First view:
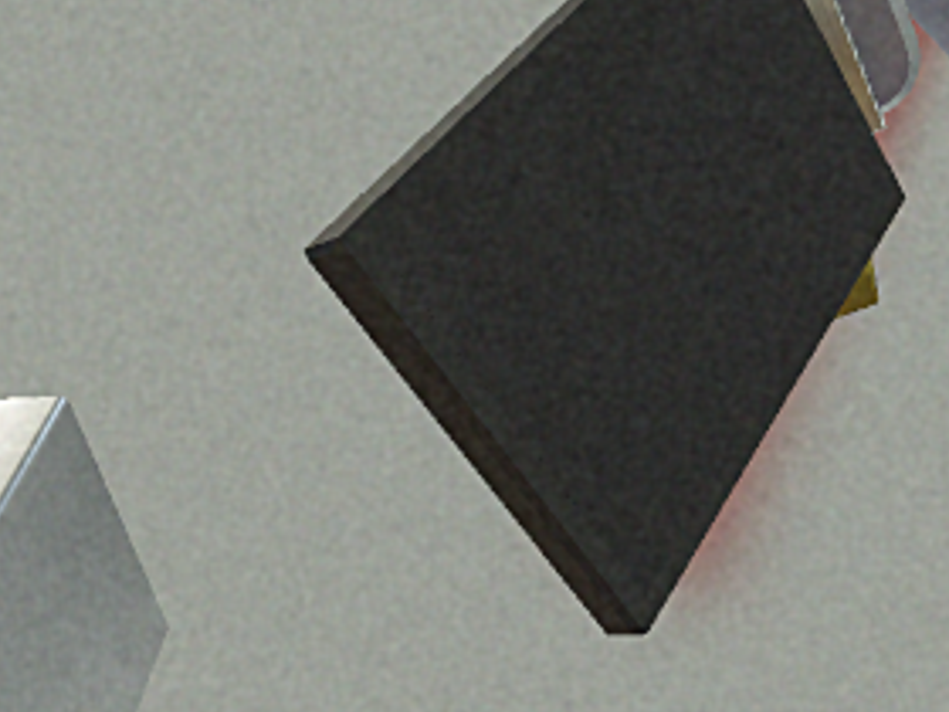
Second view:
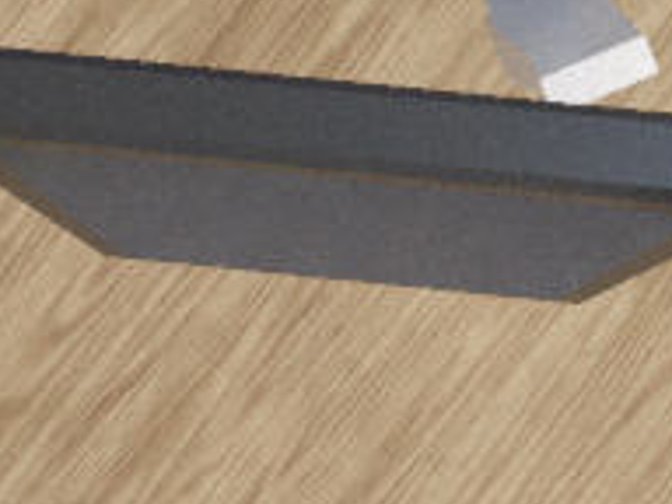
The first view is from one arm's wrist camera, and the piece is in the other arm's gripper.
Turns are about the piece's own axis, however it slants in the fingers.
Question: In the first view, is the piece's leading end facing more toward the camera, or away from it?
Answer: toward
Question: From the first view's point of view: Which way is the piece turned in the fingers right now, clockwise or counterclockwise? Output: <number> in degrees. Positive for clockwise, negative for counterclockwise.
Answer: -5.8
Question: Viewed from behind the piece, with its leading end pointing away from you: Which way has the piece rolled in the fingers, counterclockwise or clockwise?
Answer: clockwise
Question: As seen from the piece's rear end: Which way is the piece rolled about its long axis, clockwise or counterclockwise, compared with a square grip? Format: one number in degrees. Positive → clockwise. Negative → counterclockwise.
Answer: 5.8
